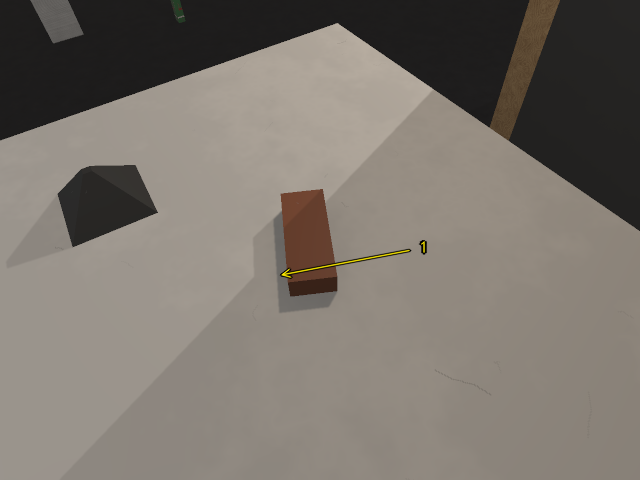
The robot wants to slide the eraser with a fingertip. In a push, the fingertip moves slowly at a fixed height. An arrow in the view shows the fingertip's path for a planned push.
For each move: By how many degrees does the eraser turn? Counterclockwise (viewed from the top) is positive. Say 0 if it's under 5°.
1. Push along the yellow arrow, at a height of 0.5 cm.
-54
